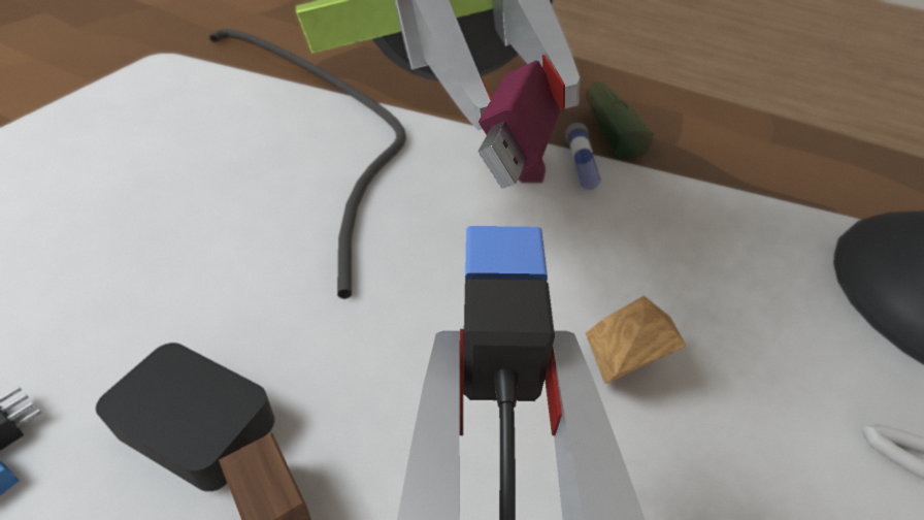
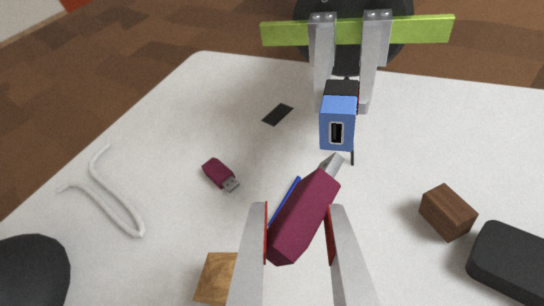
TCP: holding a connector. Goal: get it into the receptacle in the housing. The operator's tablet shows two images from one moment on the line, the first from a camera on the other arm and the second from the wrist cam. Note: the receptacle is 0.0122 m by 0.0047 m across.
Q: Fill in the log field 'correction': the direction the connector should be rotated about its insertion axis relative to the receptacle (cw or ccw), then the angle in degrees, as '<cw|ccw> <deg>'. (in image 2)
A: ccw 34.5
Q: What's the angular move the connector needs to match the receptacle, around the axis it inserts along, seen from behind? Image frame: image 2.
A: 34.5 degrees counterclockwise
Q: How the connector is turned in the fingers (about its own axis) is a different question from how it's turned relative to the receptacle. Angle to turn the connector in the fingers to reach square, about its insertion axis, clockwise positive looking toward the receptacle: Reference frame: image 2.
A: -24.3°
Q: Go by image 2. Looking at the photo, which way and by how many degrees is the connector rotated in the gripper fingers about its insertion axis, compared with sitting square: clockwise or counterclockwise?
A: clockwise, 24.3°
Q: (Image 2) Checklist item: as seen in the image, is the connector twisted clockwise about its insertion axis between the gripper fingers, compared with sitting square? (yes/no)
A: Yes
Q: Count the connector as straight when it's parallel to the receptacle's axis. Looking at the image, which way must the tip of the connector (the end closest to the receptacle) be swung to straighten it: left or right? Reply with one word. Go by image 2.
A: left
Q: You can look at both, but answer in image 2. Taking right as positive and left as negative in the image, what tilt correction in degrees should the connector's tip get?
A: -17.4°
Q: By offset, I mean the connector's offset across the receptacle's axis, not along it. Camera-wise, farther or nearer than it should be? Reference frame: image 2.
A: Nearer
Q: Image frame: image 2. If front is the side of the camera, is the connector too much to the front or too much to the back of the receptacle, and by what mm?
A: Too much to the front, 8.2 mm.
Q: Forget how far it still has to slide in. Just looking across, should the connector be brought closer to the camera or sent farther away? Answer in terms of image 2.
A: farther away
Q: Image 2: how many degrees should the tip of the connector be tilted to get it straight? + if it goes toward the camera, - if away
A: -2.4°
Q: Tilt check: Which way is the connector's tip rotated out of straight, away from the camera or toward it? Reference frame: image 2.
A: The tip is rotated 2.4° toward the camera.
